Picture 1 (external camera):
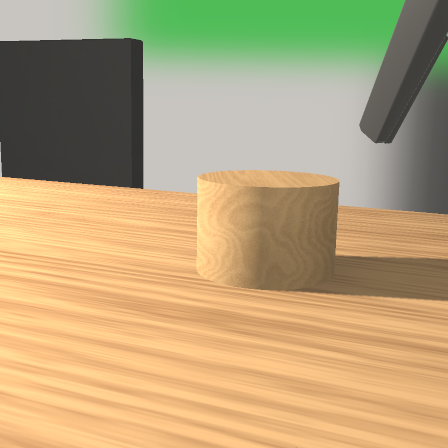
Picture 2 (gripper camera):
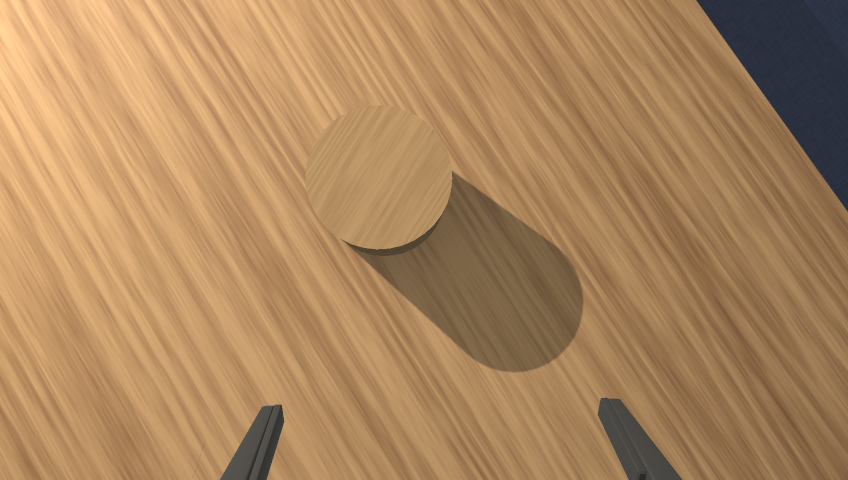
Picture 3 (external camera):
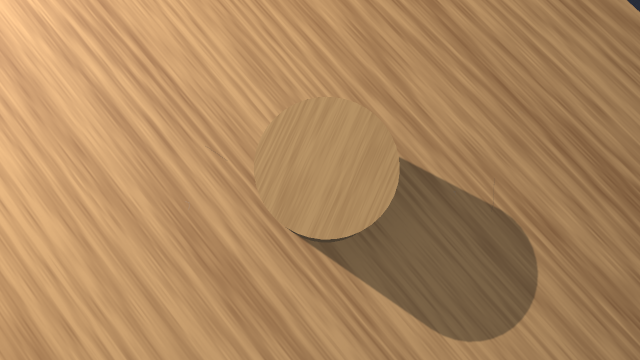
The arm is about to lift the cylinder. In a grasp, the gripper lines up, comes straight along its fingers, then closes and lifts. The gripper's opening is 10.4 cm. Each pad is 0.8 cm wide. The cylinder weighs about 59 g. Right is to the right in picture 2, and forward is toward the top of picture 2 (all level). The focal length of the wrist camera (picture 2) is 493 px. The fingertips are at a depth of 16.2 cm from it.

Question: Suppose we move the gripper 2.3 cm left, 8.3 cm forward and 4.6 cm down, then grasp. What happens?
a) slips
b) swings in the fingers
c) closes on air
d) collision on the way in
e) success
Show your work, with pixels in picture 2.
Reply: Open fingertips: (263, 190) and (501, 187)
Their height above the table: 1.4 cm
Way in: clear.
The fingers overlap it by 3.0 cm from their tips.
Width at the pads: 5.6 cm
Once gripped, the pads press on it head-on.
Weight: about 59 g
Center of mass: (382, 186)
The pads can hold that.
Answer: e
